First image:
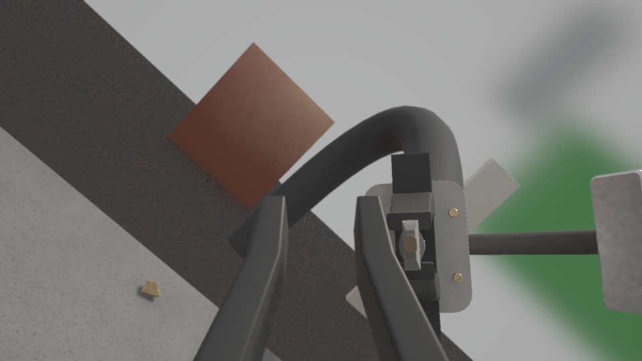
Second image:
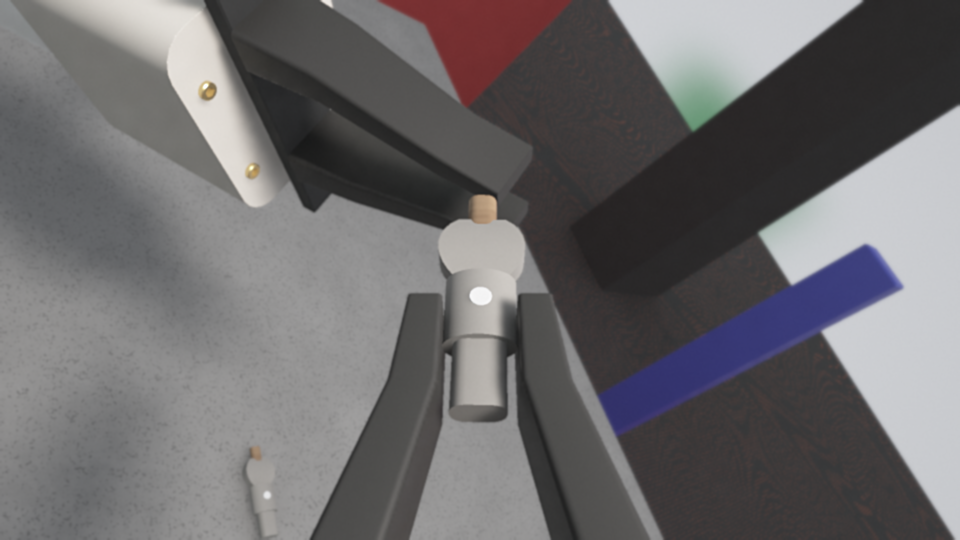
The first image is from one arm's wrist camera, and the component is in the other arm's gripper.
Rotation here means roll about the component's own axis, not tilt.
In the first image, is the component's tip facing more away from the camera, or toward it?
Toward
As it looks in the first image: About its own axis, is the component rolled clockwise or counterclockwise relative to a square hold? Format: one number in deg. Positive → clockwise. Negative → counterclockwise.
0
